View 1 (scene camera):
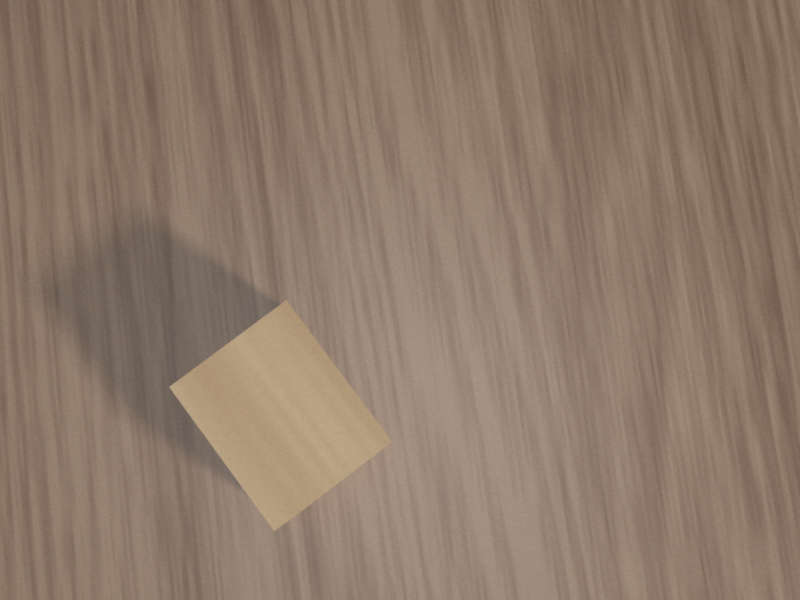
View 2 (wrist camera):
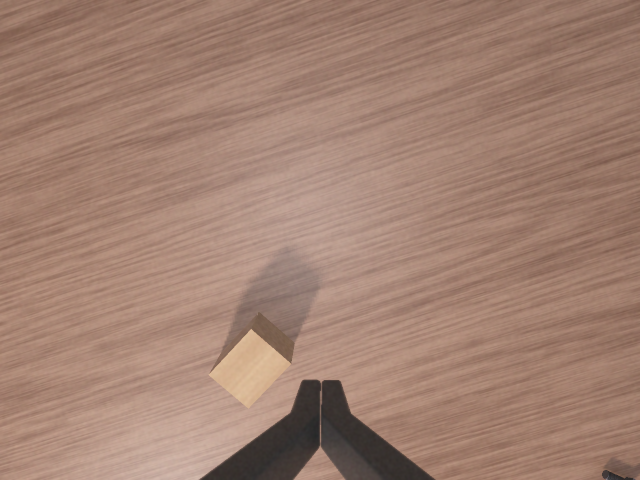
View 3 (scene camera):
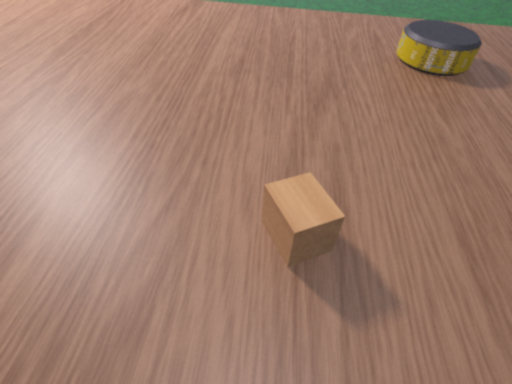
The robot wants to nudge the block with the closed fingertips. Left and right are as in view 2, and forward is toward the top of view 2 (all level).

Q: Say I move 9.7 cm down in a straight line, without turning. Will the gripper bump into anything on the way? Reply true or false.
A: false
